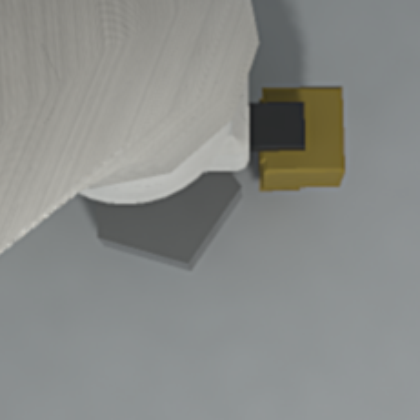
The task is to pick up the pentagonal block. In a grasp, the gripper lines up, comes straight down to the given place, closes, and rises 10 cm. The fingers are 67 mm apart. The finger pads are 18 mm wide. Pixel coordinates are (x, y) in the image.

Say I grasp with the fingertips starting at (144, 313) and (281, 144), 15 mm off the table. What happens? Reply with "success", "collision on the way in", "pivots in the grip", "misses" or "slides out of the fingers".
success
